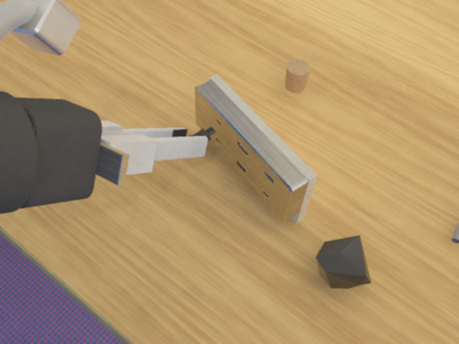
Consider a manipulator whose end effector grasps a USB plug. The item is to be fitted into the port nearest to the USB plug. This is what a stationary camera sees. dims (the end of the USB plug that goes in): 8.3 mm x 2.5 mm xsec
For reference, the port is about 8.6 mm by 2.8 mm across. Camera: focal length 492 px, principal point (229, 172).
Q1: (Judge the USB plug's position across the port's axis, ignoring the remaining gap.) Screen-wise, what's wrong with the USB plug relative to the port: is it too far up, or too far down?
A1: It's too far down on the screen.
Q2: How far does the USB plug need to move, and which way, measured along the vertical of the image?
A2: 3.3 mm toward the top
